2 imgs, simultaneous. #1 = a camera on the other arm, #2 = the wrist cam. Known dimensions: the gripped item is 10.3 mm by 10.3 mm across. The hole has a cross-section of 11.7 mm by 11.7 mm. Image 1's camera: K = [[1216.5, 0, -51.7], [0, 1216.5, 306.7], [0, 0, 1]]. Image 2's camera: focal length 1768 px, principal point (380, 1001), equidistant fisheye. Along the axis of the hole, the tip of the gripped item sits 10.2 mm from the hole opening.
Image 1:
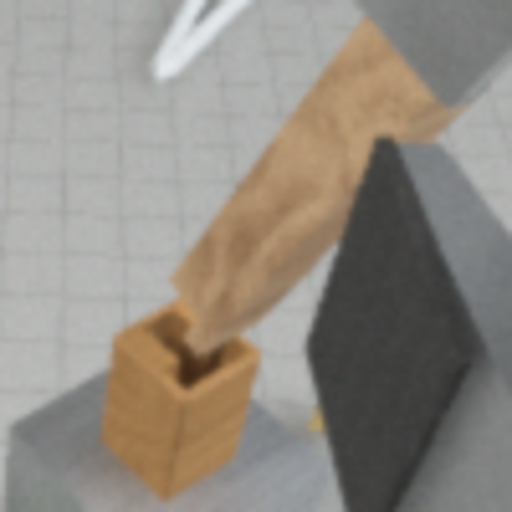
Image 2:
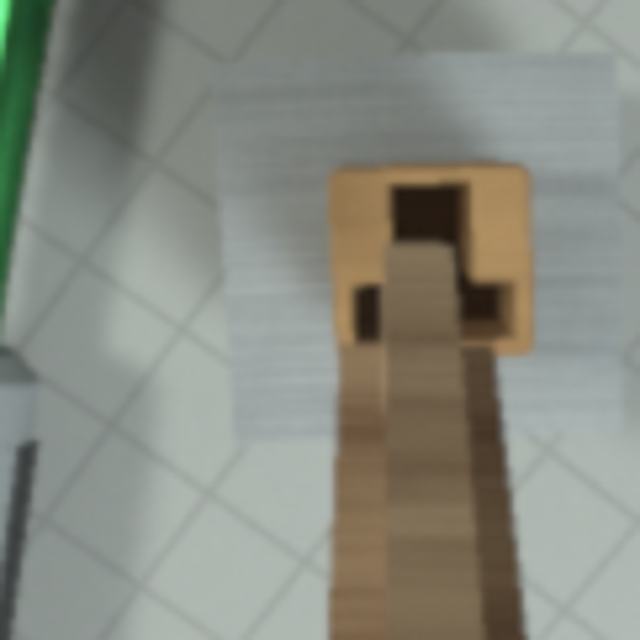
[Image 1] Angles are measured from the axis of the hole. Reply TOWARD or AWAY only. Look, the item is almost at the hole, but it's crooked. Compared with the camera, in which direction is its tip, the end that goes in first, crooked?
AWAY
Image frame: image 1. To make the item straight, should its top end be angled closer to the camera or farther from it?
It should be angled farther from the camera.
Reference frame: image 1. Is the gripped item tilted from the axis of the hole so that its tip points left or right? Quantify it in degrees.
15° left
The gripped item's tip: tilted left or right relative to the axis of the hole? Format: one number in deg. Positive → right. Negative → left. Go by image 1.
-15
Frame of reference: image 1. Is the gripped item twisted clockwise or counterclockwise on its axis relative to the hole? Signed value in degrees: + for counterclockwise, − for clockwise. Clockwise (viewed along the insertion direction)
-2
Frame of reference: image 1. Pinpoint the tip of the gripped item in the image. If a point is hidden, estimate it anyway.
(204, 306)
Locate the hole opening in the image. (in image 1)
(187, 343)
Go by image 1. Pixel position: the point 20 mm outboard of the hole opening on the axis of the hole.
(209, 231)
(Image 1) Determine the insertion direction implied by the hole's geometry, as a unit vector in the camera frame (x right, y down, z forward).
[0.01, 0.69, 0.72]
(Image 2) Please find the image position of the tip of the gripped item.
(417, 313)
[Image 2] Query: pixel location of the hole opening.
(432, 262)
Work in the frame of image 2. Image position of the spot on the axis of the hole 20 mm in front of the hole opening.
(445, 282)
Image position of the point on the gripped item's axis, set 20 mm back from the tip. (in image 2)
(423, 465)
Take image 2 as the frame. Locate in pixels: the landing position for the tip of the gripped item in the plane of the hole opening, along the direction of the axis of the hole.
(413, 300)
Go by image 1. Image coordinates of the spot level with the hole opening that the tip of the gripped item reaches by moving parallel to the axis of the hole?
(193, 361)
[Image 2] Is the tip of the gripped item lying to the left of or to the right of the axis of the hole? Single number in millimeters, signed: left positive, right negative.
1.4
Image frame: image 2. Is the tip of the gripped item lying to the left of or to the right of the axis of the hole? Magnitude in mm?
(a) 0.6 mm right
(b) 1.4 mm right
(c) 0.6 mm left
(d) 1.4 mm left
d
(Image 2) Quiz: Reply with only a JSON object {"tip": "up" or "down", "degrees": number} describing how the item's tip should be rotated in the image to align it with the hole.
{"tip": "down", "degrees": 21}
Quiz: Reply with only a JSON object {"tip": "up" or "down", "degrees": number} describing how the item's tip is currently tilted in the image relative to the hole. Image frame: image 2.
{"tip": "up", "degrees": 21}
